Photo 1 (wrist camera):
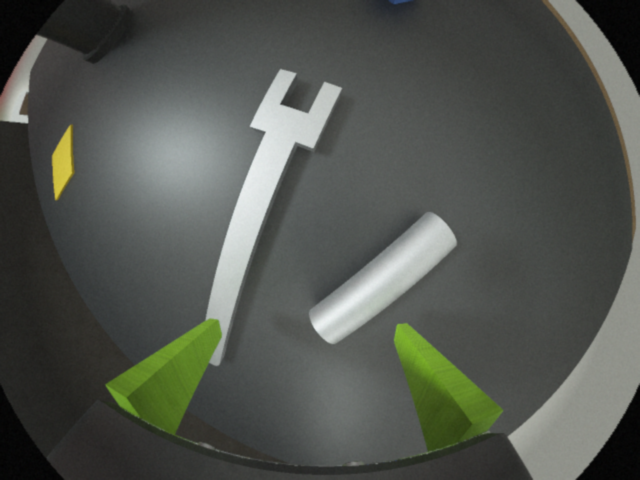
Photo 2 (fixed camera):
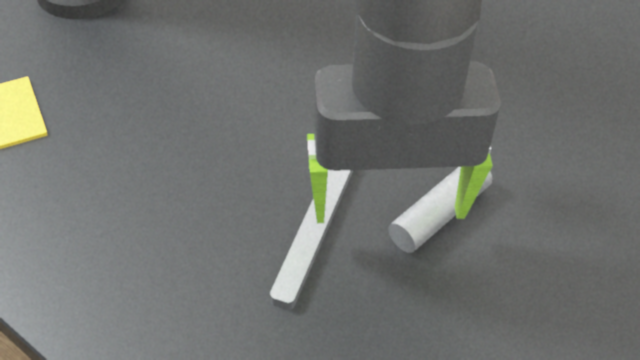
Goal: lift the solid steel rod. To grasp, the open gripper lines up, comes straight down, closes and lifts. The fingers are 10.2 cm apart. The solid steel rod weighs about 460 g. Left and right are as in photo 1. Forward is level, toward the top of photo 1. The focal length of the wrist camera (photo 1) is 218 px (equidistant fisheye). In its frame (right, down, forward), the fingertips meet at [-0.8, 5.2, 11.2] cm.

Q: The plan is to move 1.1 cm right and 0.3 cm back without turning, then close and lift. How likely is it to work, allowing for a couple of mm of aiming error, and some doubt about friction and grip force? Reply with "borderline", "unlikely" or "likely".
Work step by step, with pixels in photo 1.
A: Open fingertips: [237, 333] and [411, 334]
Their height above the table: 3.5 cm
Way in: clear.
Between the pads: nothing. They close 0.7 cm short of it.
Answer: unlikely

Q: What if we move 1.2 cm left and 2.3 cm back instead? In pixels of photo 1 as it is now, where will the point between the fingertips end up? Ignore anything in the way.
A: [287, 362]

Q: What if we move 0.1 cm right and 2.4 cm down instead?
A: [309, 313]
